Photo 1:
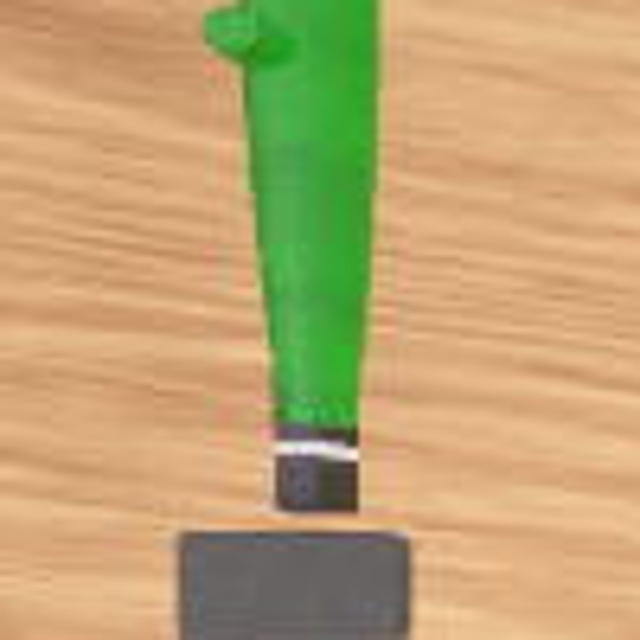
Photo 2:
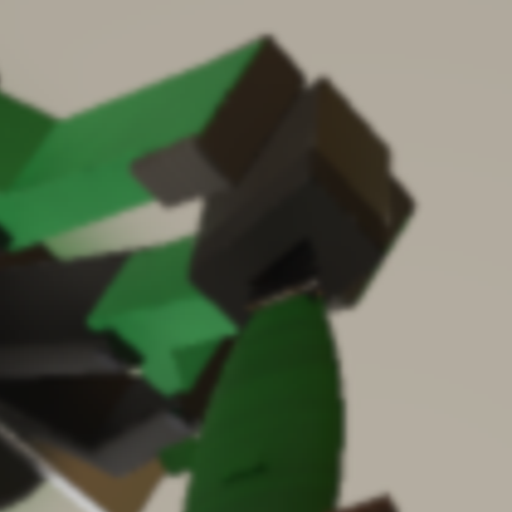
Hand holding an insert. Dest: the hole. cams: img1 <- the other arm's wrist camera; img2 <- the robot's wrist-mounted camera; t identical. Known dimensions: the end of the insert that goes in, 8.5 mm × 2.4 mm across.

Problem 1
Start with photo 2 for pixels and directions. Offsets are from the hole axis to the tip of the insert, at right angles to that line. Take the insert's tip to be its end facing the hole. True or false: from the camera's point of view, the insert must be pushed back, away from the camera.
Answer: False
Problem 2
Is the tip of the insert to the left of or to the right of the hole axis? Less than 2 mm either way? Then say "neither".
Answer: neither
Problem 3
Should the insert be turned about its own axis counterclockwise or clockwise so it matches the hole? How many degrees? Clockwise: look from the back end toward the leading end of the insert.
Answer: counterclockwise, 17.3°
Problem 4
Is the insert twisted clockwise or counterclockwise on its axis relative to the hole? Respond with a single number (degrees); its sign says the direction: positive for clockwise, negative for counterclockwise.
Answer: +17.3
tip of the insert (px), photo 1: (321, 514)
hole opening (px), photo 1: (301, 534)
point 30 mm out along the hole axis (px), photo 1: (290, 25)
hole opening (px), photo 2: (285, 268)
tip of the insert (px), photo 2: (288, 286)
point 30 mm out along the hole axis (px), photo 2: (262, 435)
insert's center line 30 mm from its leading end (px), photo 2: (265, 455)
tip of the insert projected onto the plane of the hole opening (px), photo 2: (288, 280)
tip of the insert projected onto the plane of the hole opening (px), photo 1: (321, 534)
